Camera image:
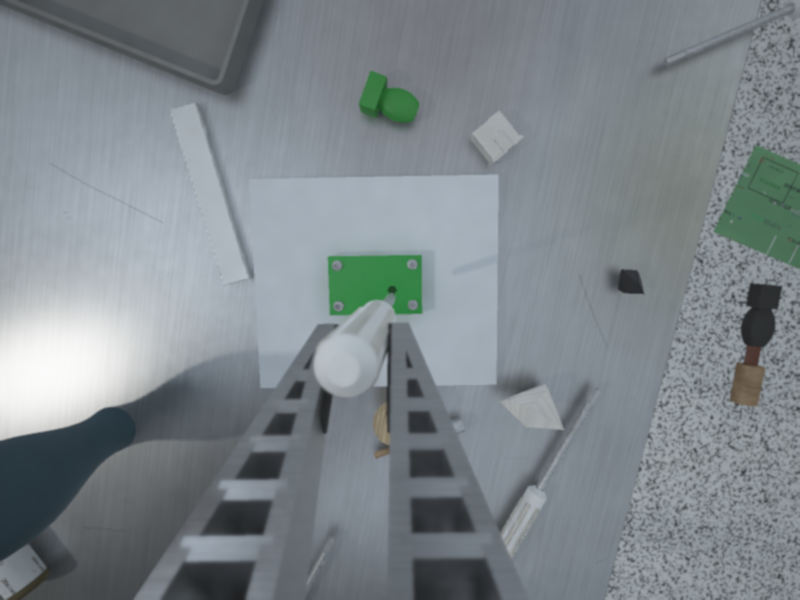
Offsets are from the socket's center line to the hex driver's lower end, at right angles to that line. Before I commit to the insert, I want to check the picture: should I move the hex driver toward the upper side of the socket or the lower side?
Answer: Move it toward the upper side in the picture.

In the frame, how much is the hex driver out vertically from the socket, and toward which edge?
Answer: 1.6 mm, toward the bottom edge

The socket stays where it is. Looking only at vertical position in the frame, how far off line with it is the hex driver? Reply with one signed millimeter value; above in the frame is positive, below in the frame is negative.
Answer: -1.6 mm

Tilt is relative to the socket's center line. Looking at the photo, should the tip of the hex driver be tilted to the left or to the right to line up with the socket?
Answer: To the left.
